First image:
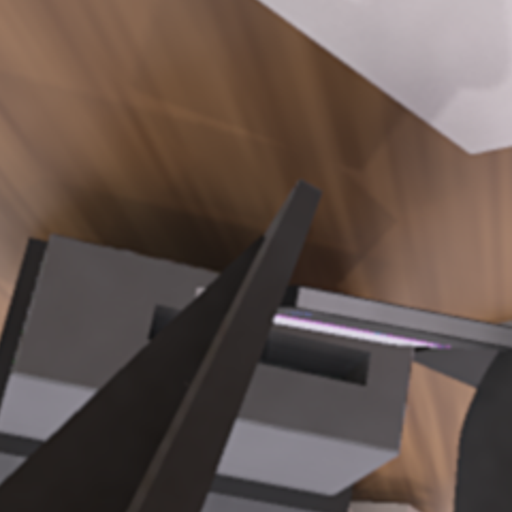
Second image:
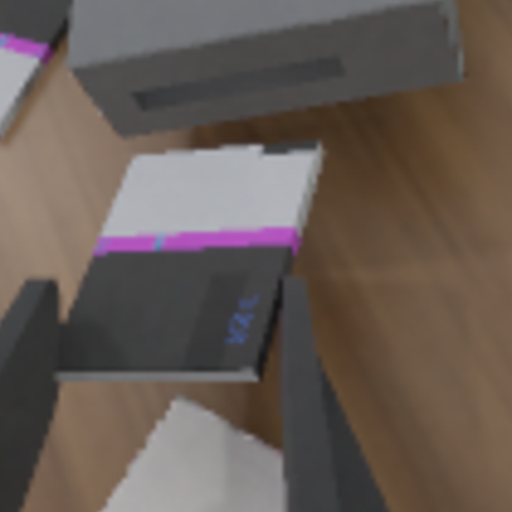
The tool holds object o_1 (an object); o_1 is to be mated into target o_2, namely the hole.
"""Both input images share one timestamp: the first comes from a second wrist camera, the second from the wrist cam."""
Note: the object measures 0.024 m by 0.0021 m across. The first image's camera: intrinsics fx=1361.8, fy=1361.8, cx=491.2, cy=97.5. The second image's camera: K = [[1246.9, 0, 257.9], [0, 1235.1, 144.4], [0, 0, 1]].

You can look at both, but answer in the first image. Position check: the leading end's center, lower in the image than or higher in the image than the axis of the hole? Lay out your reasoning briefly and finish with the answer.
Leading end at [297, 316], hole at [262, 346]
Gap along the axis ≈ 8.7 mm
Pushed straight in, it lands at [279, 337]
Its miss has a component of 10.4 px up in the image
Scale that way ≈ 8.35 px/mm
Offset = 10.4 / 8.35 = 1.2 mm
Answer: Higher

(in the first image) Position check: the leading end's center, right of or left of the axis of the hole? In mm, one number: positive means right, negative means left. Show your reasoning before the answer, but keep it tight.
Leading end at [297, 316], hole at [262, 346]
Gap along the axis ≈ 8.7 mm
Pushed straight in, it lands at [279, 337]
Its miss has a component of 15.8 px right
Scale that way ≈ 8.43 px/mm
Offset = 15.8 / 8.43 = 1.9 mm
Answer: +1.9

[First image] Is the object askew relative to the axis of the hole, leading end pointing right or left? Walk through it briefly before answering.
Leading end at [297, 316]
30 mm back along its center line: [408, 319]
If it were straight, that would be at [375, 229]
The difference has a component of 40.7 px right
At about 10.28 px/mm, that's 40.7 / 10.28 = 4.0 mm
Its back end leans asin(4.0 / 30) = 8° that way, so its leading end points left
Answer: Left

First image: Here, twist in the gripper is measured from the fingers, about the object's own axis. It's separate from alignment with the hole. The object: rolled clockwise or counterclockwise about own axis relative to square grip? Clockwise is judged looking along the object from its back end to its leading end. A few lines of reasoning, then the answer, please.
Across its leading end, its midline runs from [295, 326] to [298, 307]
Square in the fingers, that would run from [292, 325] to [301, 308]
So it's rolled about 20° counterclockwise
Answer: Counterclockwise

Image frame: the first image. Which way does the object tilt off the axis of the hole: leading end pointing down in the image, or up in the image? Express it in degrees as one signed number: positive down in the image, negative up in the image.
-15

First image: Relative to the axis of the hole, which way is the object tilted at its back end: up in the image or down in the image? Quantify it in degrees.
Down, 15°

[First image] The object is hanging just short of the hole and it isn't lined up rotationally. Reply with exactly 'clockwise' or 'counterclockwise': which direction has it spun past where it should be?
counterclockwise

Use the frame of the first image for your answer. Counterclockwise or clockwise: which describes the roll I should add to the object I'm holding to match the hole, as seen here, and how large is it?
Clockwise, 4°.

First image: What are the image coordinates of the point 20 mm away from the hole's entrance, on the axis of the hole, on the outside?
[305, 297]

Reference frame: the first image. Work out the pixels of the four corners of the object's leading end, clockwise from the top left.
[196, 288], [394, 325], [391, 343], [192, 307]

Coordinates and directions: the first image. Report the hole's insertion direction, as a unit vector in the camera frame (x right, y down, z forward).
[-0.36, 0.41, 0.84]

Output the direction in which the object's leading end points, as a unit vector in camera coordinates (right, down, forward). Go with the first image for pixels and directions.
[-0.47, 0.13, 0.87]

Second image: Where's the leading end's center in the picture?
[226, 153]

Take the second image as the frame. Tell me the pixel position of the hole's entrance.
[237, 84]

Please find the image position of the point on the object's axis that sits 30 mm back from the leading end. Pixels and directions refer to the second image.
[154, 360]

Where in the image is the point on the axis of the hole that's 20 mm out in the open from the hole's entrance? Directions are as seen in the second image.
[235, 228]

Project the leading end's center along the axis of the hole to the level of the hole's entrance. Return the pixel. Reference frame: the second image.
[227, 93]

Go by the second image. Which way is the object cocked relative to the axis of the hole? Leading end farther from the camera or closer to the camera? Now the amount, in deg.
Farther, 11°
